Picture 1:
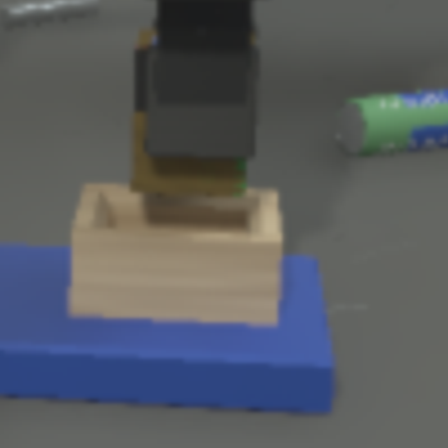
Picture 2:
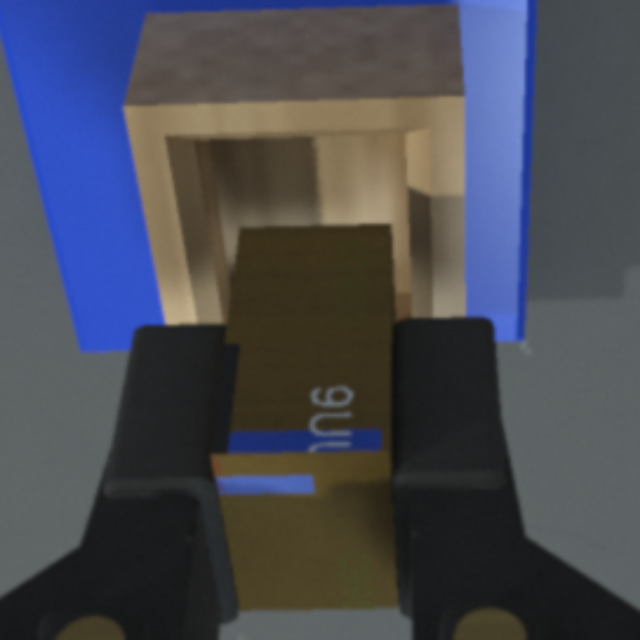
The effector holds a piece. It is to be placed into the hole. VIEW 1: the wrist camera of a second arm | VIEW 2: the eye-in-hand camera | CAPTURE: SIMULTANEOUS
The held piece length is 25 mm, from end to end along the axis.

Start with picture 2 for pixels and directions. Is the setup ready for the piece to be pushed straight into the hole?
Yes. It's lined up and straight, so push it straight in.
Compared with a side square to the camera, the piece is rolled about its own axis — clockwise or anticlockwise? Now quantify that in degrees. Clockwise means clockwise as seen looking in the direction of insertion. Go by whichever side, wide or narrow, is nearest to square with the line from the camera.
anticlockwise, 6°
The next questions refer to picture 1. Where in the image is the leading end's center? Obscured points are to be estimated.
(188, 183)
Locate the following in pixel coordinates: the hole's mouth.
(177, 211)
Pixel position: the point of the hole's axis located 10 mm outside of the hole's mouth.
(179, 155)
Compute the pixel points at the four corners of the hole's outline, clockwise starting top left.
(110, 192), (248, 197), (250, 230), (103, 225)
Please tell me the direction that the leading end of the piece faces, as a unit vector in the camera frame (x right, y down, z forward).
[0.00, 0.94, 0.33]
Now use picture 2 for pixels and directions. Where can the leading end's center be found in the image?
(323, 307)
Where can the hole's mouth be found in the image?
(309, 260)
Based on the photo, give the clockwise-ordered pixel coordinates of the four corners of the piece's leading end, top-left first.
(239, 226), (391, 222), (399, 381), (261, 384)
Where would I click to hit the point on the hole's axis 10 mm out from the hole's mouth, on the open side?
(304, 337)
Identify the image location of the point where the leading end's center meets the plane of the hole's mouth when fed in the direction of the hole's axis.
(325, 273)
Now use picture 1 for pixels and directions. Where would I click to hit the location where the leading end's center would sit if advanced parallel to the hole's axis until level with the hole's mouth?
(187, 209)
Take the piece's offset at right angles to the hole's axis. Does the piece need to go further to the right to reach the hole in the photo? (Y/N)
N
